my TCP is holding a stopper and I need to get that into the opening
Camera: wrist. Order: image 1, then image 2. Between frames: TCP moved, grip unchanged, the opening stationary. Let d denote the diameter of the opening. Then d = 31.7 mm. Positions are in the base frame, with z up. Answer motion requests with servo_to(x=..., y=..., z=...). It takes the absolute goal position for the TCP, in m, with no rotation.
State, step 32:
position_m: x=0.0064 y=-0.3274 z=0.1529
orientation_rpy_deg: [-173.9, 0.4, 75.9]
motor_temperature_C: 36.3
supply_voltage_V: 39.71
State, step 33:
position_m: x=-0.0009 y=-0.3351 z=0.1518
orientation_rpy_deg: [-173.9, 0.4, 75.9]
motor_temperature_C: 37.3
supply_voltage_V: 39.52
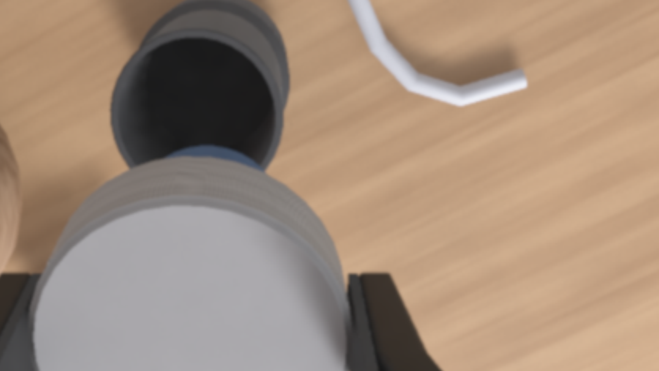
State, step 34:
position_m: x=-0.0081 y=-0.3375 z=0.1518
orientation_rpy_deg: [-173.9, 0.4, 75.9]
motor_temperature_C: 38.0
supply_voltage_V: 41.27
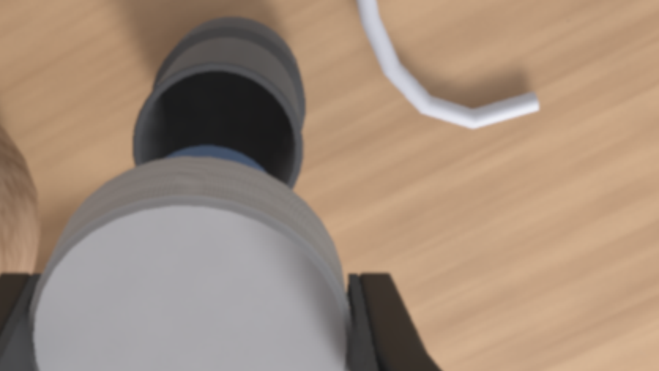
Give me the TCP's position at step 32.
x=0.0064 y=-0.3274 z=0.1529
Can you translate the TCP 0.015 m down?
servo_to(x=-0.0081, y=-0.3375, z=0.1368)
